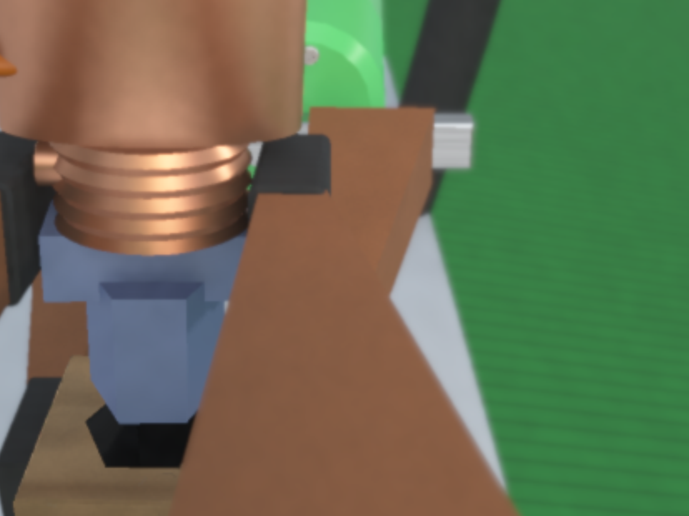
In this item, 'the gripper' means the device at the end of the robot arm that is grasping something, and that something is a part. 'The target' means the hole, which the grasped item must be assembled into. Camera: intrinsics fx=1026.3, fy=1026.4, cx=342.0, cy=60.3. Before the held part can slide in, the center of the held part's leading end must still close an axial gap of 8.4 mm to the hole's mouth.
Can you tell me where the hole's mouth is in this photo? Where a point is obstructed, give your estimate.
(153, 422)

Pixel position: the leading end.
(157, 384)

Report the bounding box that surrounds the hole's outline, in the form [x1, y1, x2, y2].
[87, 380, 219, 468]

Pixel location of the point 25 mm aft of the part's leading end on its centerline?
(154, 233)

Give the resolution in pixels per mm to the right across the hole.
7.0

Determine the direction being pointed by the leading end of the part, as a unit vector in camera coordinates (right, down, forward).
[-0.05, 0.92, 0.39]

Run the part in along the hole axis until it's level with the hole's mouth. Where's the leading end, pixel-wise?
(162, 429)

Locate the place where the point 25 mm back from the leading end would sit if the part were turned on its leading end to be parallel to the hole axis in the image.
(144, 233)

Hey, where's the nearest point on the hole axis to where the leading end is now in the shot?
(149, 377)

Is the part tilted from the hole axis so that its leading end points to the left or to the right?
left

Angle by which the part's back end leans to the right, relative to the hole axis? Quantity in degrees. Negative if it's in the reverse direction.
3

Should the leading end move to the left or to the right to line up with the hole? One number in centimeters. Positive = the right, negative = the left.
-0.11

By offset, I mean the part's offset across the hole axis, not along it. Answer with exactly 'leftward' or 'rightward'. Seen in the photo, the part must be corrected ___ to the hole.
leftward

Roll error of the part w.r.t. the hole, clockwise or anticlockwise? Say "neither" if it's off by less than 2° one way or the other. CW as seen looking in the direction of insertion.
anticlockwise

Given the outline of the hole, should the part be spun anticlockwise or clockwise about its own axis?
clockwise

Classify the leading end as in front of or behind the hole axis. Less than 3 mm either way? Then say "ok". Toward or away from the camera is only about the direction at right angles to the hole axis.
ok

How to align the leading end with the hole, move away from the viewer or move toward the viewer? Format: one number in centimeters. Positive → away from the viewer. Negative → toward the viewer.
0.17

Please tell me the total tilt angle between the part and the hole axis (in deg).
3°
